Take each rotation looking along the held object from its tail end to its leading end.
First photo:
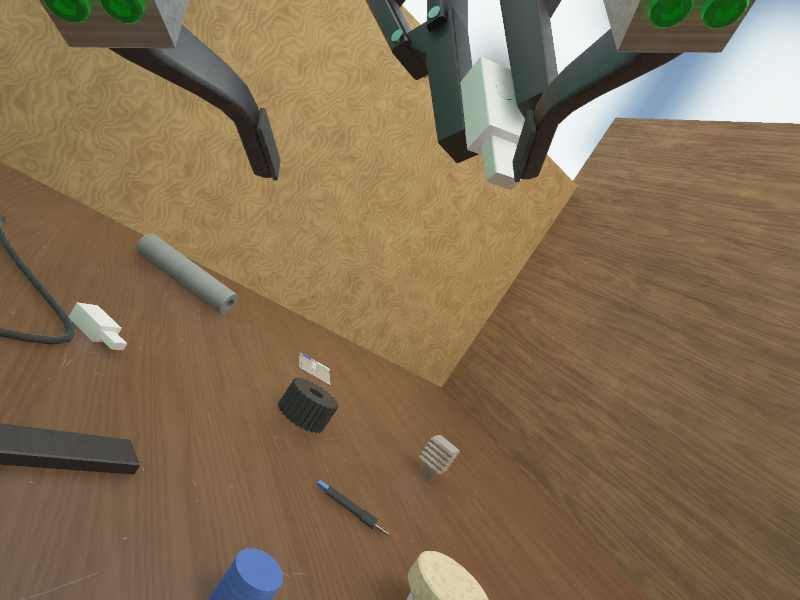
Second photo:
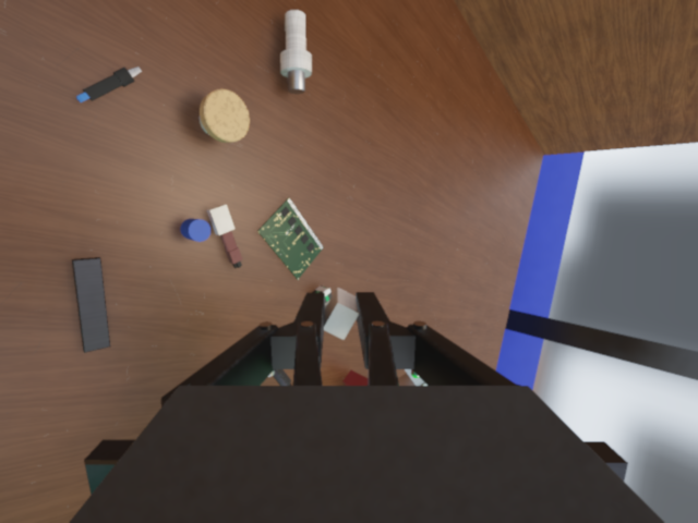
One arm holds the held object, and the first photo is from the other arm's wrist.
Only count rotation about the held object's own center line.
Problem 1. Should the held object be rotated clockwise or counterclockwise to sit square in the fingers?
counterclockwise

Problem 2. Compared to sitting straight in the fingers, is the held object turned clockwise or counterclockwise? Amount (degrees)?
clockwise, 28°
